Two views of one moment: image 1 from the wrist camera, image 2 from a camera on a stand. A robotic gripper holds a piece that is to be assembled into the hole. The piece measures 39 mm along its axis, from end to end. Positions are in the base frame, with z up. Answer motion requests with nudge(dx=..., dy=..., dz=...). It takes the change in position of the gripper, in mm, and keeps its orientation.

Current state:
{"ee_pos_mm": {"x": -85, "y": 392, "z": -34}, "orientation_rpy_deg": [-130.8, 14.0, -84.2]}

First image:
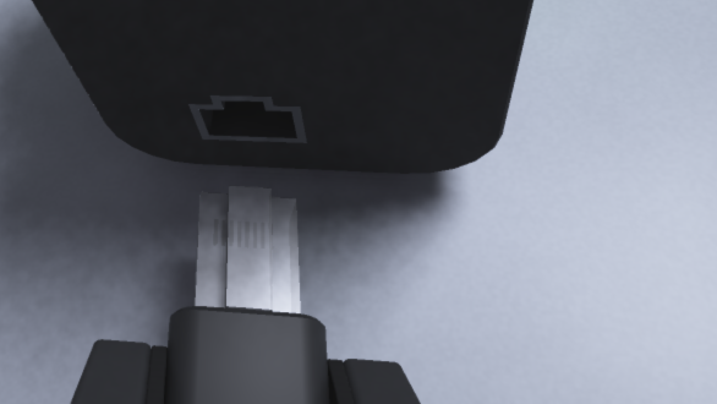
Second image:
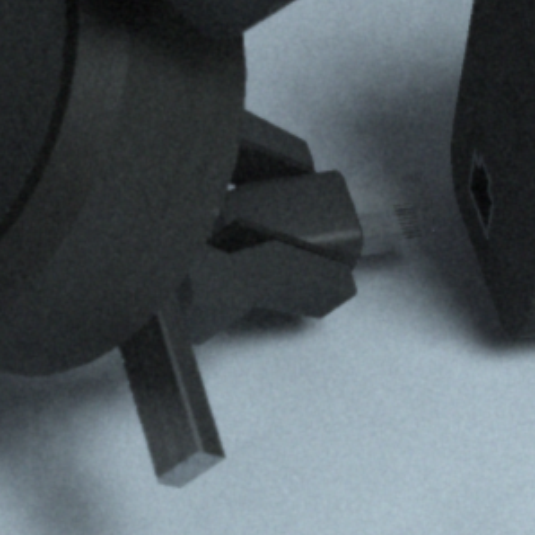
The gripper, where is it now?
{"x": -85, "y": 392, "z": -34}
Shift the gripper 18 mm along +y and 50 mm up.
nudge(dx=0, dy=18, dz=50)
